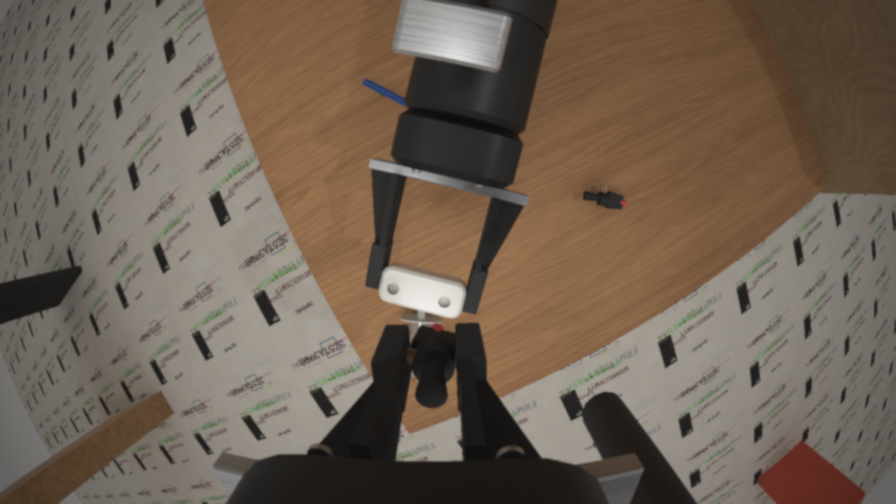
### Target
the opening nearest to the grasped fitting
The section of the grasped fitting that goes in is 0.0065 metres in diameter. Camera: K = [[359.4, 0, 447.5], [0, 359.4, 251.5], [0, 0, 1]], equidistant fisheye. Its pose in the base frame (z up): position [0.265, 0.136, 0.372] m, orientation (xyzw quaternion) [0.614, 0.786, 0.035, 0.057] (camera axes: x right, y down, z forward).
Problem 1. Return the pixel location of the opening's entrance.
(444, 302)

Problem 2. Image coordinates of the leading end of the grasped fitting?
(436, 329)

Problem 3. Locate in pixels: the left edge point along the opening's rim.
(438, 300)

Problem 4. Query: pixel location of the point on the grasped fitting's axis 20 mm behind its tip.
(434, 351)

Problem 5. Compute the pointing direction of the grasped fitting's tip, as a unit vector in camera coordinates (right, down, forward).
[0.00, -0.21, 0.98]

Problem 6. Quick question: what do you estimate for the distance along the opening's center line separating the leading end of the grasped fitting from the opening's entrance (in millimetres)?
60.5

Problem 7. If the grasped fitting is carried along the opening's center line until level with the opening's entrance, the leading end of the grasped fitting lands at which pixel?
(444, 293)

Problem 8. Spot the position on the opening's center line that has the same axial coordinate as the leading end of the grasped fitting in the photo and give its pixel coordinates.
(435, 340)

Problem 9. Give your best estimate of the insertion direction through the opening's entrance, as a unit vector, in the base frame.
[-0.02, 0.00, -1.00]

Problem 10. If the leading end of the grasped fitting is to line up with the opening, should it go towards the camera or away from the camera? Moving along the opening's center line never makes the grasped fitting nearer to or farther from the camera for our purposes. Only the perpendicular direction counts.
Away

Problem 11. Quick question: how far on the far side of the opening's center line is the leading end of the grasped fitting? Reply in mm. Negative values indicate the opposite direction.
-5.0

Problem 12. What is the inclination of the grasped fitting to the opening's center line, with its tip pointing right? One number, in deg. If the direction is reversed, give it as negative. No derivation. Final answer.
-4

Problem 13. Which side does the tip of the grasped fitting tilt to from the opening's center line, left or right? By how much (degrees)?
4° left

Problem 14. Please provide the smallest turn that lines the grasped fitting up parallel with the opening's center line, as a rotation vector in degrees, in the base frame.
[4, -3, 0]

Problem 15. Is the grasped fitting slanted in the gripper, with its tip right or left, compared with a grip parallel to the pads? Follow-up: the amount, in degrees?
0°

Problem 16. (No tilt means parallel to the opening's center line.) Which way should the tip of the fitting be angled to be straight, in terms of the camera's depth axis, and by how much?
Away from the camera, 3°

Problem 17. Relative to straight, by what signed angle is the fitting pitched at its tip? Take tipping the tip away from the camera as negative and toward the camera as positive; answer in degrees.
+3°

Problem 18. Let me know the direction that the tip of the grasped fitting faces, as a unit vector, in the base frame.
[-0.07, -0.06, -1.00]

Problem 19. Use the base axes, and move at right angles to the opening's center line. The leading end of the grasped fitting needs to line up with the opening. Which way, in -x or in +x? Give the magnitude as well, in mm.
5.0 mm +x

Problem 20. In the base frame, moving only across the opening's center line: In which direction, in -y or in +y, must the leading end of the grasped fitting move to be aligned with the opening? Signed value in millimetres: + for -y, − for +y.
-1.0
